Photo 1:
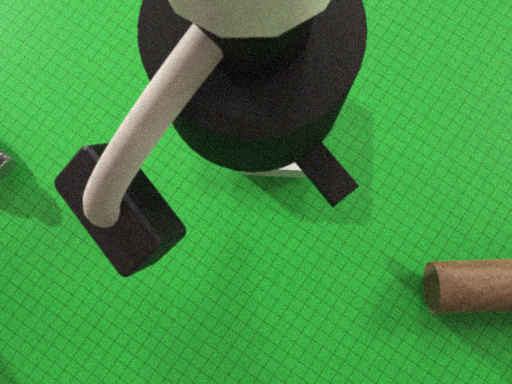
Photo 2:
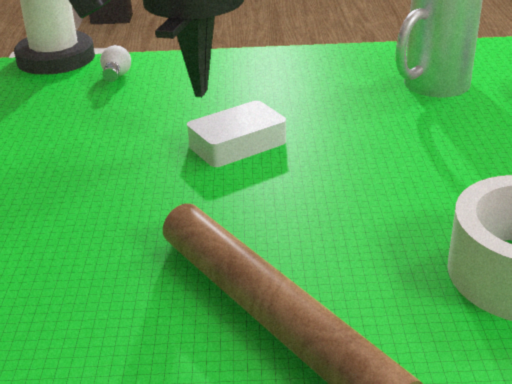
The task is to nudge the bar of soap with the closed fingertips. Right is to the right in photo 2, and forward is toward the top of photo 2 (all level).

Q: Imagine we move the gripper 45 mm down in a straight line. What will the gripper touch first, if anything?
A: The bar of soap
